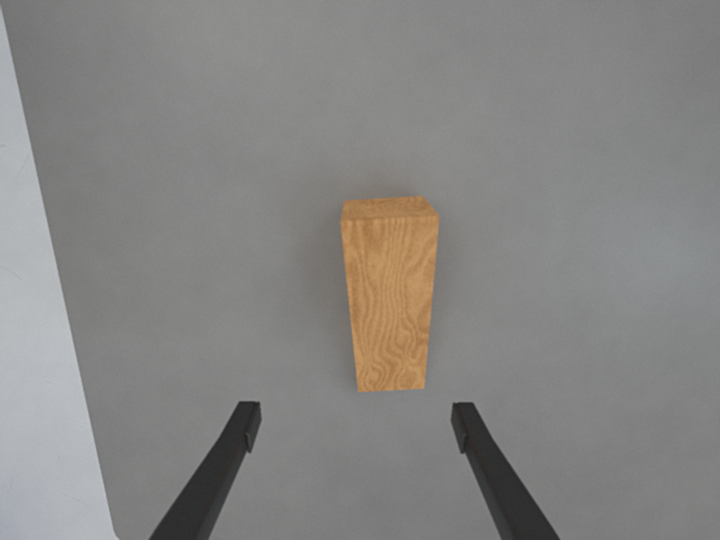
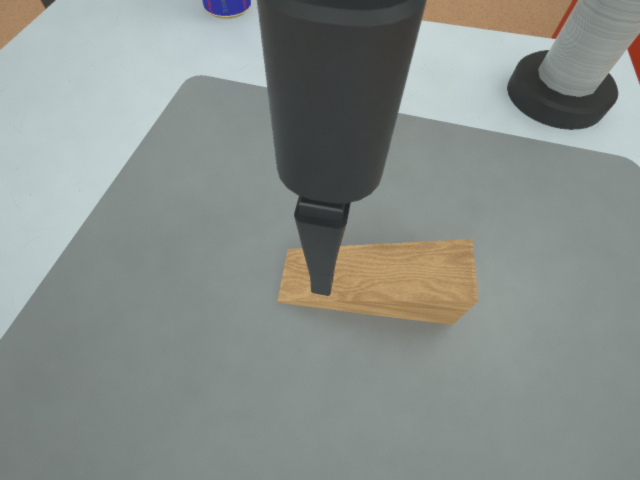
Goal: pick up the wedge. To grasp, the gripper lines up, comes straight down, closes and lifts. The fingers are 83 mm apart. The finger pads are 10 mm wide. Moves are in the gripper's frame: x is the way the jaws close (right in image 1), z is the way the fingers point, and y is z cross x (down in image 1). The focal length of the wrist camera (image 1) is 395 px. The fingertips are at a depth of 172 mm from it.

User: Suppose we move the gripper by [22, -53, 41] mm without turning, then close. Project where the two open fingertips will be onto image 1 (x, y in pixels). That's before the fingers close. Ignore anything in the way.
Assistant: [318, 263] and [488, 264]

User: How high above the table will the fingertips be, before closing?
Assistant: 15 mm

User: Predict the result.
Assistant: It's held firmly, and lifts cleanly.

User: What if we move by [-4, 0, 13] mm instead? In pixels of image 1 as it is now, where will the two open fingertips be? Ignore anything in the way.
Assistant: [258, 390] and [435, 391]

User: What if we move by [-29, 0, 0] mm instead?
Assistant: [194, 409] and [384, 410]

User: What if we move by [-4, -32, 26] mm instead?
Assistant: [260, 316] and [437, 317]

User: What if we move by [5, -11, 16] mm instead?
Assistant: [278, 367] and [457, 368]

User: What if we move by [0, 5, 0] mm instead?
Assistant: [262, 420] and [450, 421]

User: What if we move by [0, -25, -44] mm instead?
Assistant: [222, 443] and [489, 444]

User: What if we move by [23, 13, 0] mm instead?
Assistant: [314, 434] and [499, 435]
